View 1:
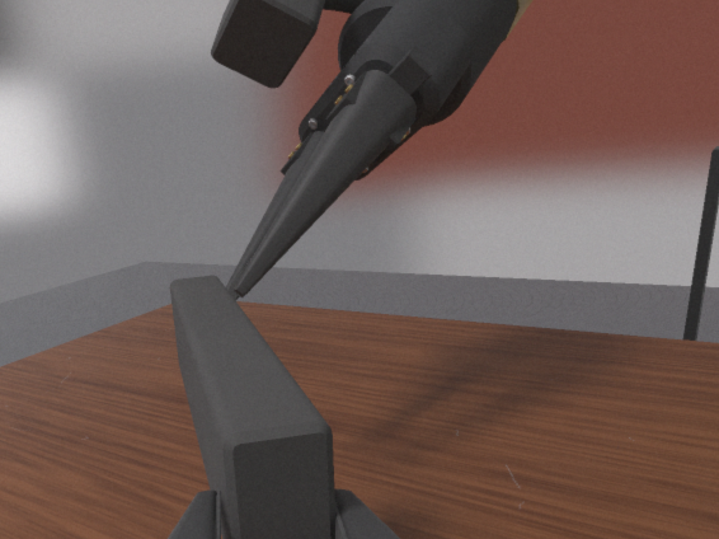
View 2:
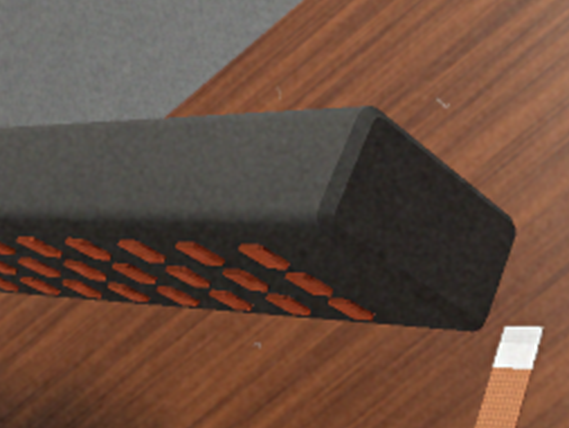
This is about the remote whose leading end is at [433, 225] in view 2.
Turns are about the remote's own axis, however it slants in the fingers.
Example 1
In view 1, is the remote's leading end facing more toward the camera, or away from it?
Away
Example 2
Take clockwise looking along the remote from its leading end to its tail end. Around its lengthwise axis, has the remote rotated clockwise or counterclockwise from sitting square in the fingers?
Clockwise
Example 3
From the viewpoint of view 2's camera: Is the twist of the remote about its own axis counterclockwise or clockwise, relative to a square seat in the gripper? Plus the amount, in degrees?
Clockwise, 4 degrees
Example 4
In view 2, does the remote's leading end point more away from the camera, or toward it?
Toward
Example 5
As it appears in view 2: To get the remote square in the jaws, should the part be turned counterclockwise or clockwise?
Counterclockwise
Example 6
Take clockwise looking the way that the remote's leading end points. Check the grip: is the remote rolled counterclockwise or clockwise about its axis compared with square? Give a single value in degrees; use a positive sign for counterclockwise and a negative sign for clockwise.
4
